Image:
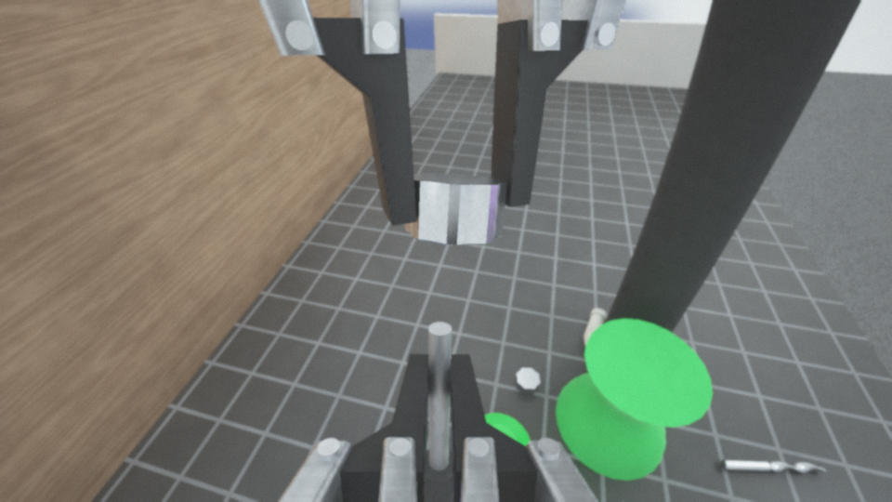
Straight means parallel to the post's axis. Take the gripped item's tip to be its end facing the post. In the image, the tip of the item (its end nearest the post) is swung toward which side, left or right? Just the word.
left

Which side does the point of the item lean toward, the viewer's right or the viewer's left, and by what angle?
The viewer's left, 2°

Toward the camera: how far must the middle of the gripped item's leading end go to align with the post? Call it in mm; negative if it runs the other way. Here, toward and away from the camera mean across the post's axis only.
6

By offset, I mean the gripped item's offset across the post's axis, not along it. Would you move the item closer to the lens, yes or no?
Yes

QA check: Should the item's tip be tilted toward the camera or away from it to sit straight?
The tip should be tilted 6° away from the camera.

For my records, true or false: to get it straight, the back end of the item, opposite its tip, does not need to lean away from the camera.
True

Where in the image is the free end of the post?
(440, 328)

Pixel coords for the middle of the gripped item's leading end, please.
(453, 232)

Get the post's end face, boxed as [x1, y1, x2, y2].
[428, 322, 451, 335]

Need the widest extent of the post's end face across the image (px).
23 px

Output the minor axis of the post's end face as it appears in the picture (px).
13 px

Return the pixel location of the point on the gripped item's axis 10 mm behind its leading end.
(455, 196)

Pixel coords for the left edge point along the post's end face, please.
(428, 328)

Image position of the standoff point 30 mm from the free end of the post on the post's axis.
(441, 232)

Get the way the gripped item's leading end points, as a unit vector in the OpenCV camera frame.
[-0.05, 0.95, 0.29]

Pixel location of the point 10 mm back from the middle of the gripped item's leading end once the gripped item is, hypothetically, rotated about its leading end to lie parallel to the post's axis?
(454, 197)

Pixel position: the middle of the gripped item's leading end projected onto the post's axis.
(440, 239)
